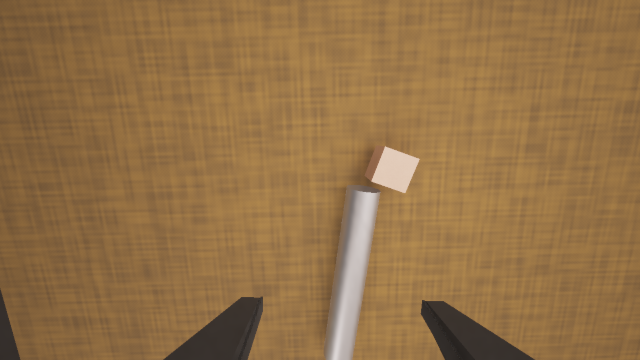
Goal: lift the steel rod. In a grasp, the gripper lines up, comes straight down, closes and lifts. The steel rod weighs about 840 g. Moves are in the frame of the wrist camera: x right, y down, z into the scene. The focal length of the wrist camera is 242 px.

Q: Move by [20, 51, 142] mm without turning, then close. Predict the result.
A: It's held firmly, and lifts cleanly.

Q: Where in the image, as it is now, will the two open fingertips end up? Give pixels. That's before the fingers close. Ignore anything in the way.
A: [320, 280] and [379, 281]

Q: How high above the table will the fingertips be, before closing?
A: 11 mm

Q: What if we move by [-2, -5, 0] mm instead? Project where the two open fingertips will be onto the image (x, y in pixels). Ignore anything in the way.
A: [256, 288] and [414, 291]

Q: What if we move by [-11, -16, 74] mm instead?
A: [273, 220] and [357, 222]

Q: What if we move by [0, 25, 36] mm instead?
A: [280, 315] and [390, 318]

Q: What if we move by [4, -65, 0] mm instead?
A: [274, 115] and [432, 120]

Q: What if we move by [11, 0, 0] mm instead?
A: [295, 303] and [453, 306]

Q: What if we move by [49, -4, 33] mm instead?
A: [380, 260] and [493, 263]

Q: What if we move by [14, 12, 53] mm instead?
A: [309, 277] and [407, 279]
